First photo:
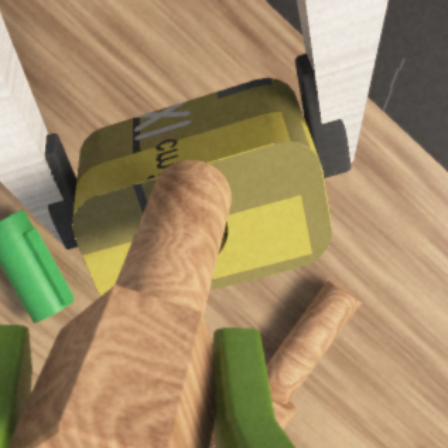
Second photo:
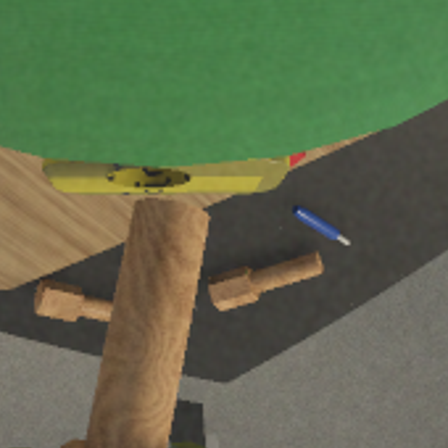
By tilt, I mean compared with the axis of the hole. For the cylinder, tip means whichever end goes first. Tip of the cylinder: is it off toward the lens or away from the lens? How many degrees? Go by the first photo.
Away from the lens, 3°

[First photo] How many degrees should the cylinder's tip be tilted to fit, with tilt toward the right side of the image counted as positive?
-12°

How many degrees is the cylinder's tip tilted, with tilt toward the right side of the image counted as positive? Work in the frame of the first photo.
12°

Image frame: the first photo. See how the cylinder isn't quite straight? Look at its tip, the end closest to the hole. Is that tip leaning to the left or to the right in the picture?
Right

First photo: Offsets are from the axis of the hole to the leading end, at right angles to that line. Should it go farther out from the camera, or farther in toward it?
Farther out from the camera, 13.2 mm.

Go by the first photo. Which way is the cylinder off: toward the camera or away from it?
Toward the camera, 13.2 mm.

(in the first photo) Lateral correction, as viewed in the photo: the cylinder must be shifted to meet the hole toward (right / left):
Left

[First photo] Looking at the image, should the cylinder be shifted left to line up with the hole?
Yes

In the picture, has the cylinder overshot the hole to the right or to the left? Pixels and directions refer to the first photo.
It has overshot to the right.
